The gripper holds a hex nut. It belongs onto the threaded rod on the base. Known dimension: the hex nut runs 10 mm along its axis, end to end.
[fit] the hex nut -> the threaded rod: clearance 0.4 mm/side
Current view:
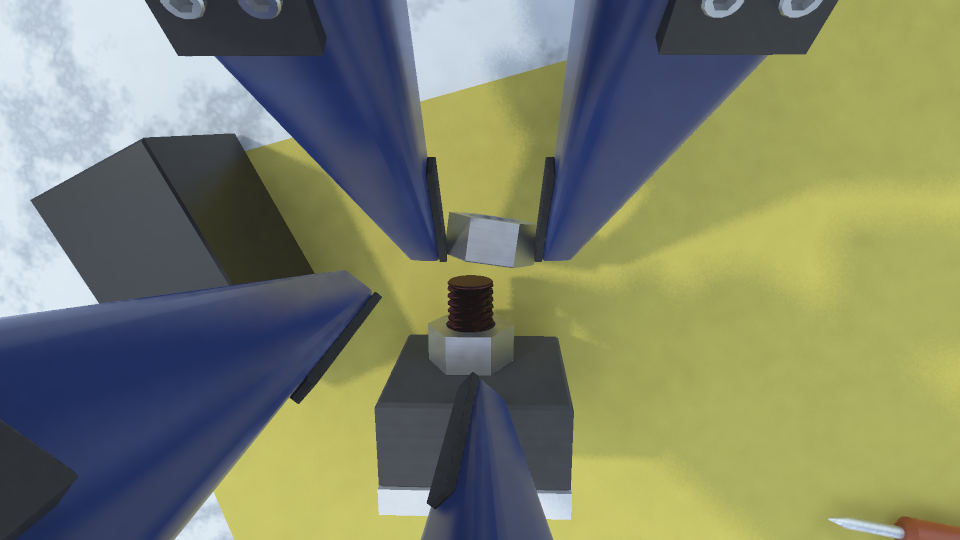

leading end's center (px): (488, 259)
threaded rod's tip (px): (470, 280)
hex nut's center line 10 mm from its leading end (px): (494, 219)
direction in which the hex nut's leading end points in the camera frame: [-0.14, 0.98, 0.15]
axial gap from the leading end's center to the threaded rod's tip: 6.2 mm
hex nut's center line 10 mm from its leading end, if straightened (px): (488, 219)
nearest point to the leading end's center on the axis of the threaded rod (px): (470, 256)
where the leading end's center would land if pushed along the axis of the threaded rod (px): (488, 284)
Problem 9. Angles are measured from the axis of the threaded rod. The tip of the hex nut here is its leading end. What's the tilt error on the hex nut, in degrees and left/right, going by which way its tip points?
8° left
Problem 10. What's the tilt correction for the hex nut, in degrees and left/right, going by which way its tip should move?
8° right
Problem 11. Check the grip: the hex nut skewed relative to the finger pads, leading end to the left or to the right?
left
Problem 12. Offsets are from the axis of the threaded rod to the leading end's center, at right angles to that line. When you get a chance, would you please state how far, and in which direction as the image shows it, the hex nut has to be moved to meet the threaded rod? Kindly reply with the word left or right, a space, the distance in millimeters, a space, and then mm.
left 4.6 mm
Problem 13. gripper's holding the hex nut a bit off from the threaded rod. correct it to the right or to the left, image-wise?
to the left
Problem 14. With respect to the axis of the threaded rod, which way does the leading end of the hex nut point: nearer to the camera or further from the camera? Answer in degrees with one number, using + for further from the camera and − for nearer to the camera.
-6
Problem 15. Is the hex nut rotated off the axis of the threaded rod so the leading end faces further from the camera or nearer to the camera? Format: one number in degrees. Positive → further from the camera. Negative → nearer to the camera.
-6
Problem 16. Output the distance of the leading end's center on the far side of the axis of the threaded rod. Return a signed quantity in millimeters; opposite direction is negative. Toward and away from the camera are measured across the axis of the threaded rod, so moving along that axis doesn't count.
-3.2
